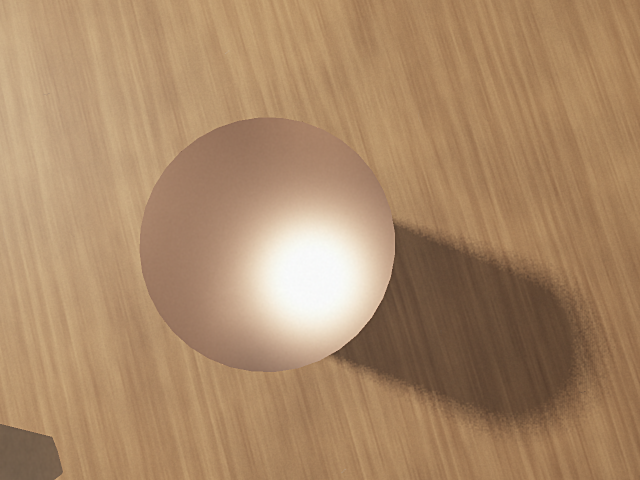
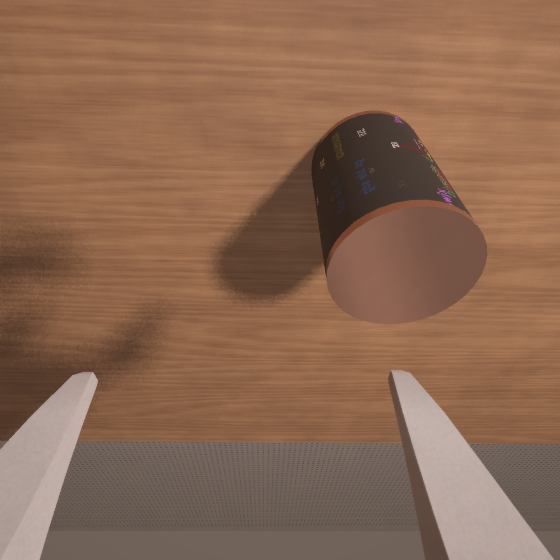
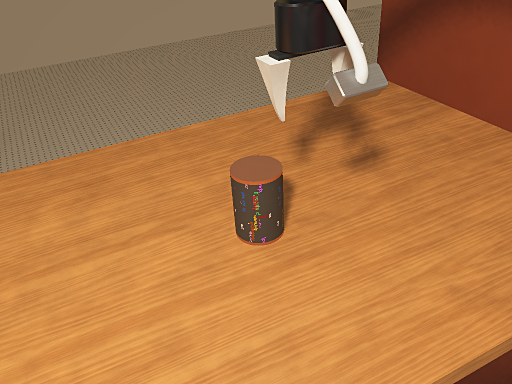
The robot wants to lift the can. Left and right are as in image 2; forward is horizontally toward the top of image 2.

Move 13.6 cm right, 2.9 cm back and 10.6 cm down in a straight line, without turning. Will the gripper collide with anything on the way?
Yes
